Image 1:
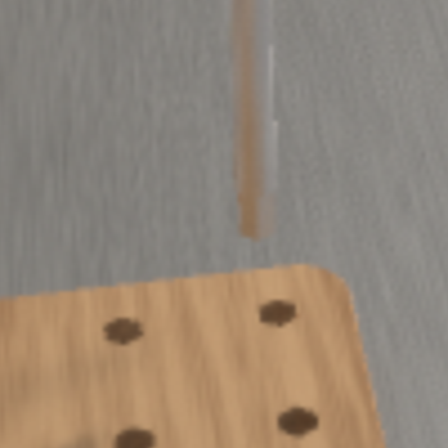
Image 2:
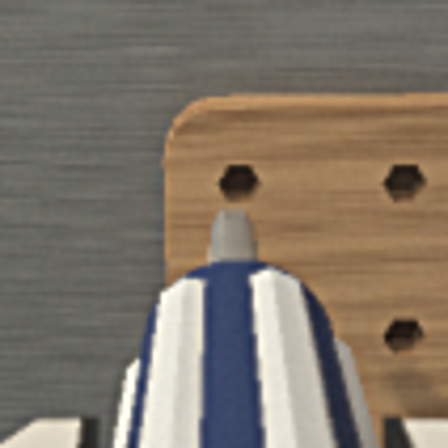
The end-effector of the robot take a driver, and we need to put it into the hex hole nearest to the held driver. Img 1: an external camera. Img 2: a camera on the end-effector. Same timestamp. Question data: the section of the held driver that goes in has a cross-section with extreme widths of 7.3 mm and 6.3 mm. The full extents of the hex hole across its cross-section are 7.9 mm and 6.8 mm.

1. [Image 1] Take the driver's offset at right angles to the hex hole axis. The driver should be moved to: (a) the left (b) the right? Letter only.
b
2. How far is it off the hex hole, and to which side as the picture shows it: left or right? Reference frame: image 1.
2.6 mm to the left
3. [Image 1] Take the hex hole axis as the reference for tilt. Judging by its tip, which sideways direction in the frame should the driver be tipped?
Right
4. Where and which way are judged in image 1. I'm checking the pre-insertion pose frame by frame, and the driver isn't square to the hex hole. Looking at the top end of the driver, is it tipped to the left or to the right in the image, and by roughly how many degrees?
To the right, about 1.6°
